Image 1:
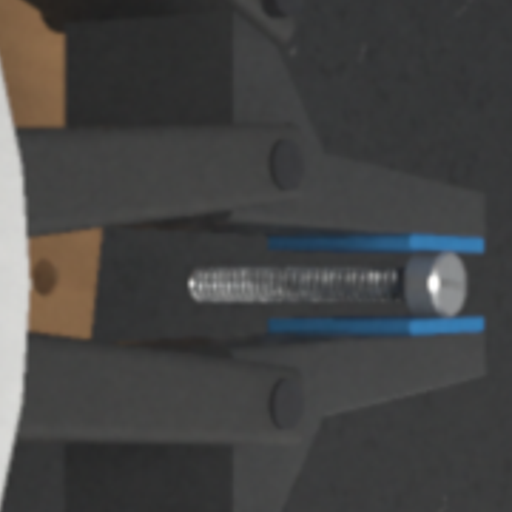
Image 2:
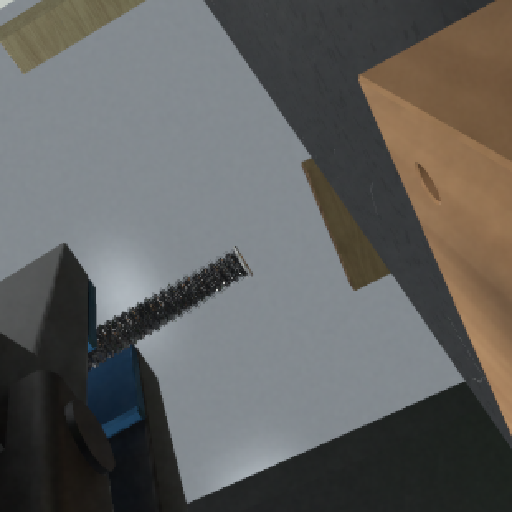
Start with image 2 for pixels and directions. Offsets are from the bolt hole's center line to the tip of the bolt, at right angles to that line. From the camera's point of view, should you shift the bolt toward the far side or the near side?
The near side
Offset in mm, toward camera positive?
-3.2 mm
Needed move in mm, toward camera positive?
3.2 mm
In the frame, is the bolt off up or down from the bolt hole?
up
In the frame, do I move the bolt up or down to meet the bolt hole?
down
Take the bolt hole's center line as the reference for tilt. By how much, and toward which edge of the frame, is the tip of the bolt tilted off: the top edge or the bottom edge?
3° toward the top edge
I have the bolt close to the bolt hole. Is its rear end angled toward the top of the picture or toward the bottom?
Bottom
